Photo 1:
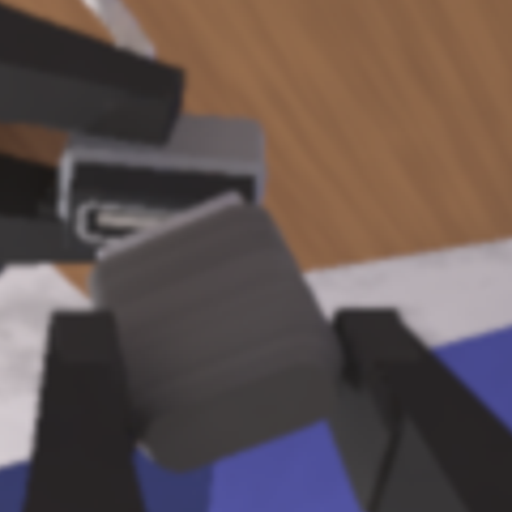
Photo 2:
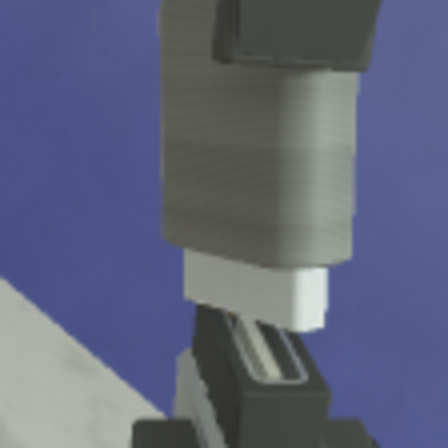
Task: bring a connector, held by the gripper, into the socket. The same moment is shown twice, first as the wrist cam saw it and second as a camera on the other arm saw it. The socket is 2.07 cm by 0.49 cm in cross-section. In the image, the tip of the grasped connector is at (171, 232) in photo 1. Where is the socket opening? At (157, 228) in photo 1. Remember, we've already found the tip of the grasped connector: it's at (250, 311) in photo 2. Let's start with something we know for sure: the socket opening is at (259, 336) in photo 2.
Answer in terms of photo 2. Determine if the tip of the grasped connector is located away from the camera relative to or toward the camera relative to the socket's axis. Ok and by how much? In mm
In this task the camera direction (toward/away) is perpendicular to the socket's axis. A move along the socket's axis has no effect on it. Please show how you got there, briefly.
Photo 2: tip at (250, 311), socket at (259, 336)
Photo 1: tip at (171, 232), socket at (157, 228)
Let g be the gap along the axis, d the offset away from photo 2's camera, and s the offset to the right in photo 2
s ≈ -1.4 mm
In photo 2 it looks 2.7 mm out along the axis: 0.9 g + 0.45 d = 2.7
In photo 1 it looks 1.9 mm across the axis (right is positive): 0.96 d - 0.29 s = 1.9
Solving: g = 2.2 mm, d = 1.6 mm
Answer: away, 1.6 mm

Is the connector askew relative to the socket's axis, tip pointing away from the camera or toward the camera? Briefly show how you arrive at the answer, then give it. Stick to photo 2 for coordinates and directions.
If it were straight, the connector would be seen about 65° from end-on
It's seen about 75° from end-on
Its rear end leans 75 - 65 = 10° away from the camera, so its tip points toward the camera
Answer: toward

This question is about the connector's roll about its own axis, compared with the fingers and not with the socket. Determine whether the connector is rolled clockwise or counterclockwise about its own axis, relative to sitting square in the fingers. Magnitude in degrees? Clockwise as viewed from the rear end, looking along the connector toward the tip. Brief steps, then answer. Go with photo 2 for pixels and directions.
Across its tip, its midline runs from (233, 314) to (266, 308)
Square in the fingers, that would run from (229, 312) to (270, 310)
So it's rolled about 26° counterclockwise
Answer: counterclockwise, 26°

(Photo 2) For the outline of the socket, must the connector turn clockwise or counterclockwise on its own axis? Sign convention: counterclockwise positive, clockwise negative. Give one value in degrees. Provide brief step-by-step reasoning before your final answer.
Across its tip, its midline runs from (233, 314) to (266, 308)
Matched to the socket, that would run from (229, 312) to (270, 310)
So it's rolled about 26° counterclockwise
Answer: -26

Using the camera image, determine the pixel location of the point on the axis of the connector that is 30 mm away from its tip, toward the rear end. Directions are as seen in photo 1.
(219, 364)

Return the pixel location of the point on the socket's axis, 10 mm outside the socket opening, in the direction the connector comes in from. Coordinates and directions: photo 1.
(154, 269)

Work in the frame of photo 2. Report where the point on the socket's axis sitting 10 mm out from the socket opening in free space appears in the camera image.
(270, 255)

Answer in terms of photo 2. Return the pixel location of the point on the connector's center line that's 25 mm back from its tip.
(252, 88)

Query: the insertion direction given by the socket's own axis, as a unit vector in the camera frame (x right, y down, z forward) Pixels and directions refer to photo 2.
[0.00, 0.89, 0.46]

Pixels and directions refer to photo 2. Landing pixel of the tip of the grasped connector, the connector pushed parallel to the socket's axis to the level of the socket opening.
(248, 328)

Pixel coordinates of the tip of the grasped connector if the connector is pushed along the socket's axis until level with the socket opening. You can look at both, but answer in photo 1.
(172, 224)

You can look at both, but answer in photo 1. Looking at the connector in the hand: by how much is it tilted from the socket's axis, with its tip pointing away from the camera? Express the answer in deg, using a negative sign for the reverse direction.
3
